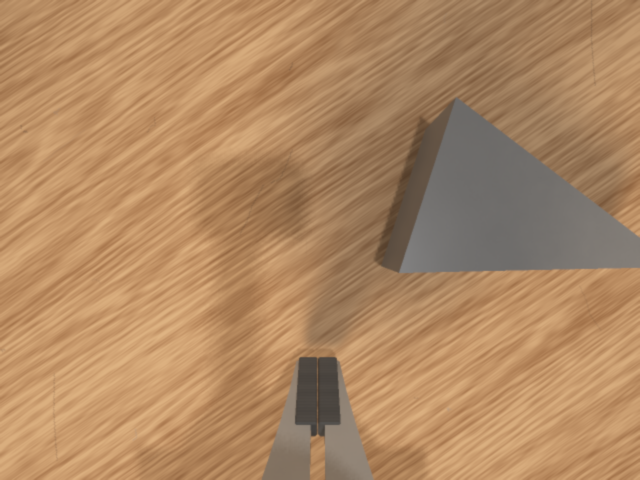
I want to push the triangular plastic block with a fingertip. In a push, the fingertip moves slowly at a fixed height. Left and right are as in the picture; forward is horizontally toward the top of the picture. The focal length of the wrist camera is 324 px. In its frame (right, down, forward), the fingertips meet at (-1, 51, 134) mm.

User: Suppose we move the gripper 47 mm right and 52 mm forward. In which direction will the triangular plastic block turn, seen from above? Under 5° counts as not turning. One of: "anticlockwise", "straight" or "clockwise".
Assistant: clockwise
